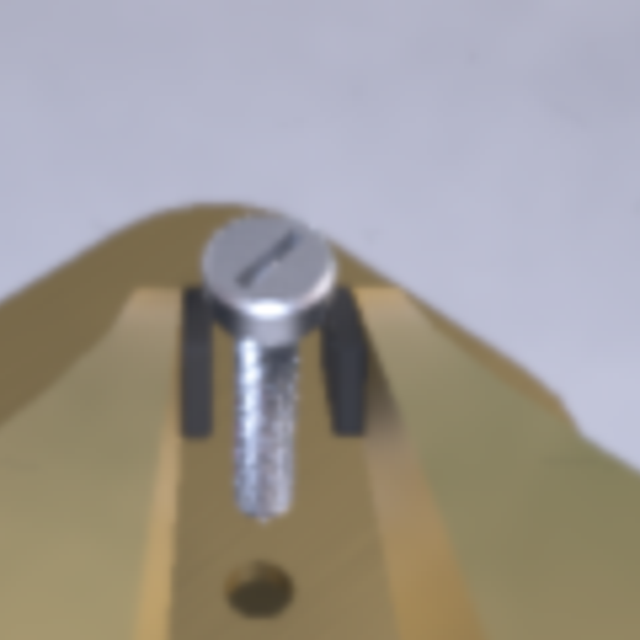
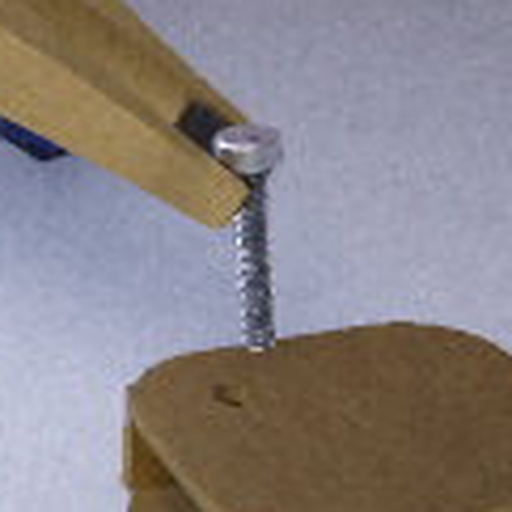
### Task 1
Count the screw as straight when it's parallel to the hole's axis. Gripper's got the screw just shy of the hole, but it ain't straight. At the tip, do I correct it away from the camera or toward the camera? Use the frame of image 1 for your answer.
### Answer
Toward
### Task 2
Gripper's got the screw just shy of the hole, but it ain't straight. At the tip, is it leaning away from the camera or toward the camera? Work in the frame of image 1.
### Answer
Away
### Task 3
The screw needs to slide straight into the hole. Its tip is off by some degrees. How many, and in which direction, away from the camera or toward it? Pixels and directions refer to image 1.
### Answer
7 degrees, away from the camera.
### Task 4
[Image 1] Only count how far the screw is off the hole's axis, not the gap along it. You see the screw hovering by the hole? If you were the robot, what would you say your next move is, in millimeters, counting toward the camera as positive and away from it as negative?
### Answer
+3.3 mm
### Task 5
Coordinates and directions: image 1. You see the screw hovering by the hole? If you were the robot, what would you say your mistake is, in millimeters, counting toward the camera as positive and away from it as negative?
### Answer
-3.3 mm
